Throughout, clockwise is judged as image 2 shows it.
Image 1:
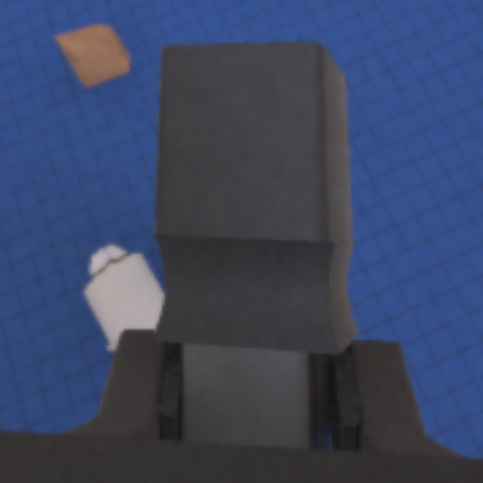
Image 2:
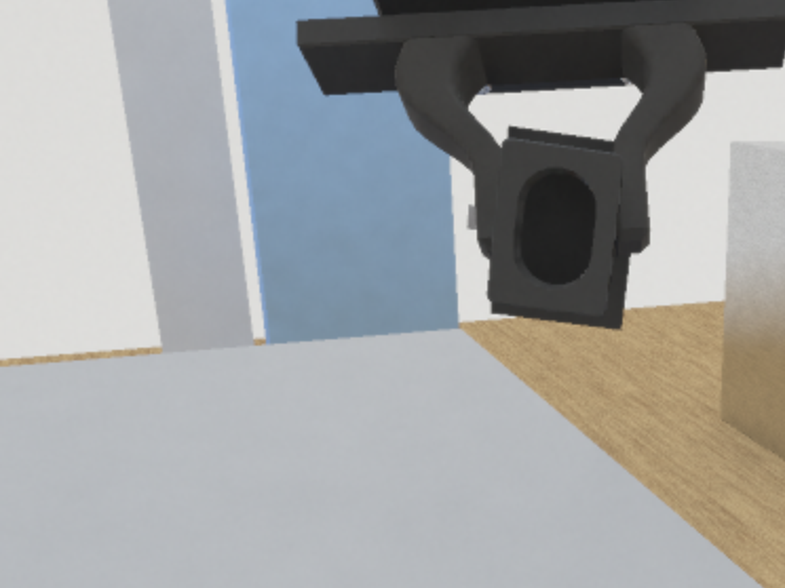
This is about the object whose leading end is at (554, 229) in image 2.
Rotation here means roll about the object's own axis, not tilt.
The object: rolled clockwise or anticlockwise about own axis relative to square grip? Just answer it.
clockwise
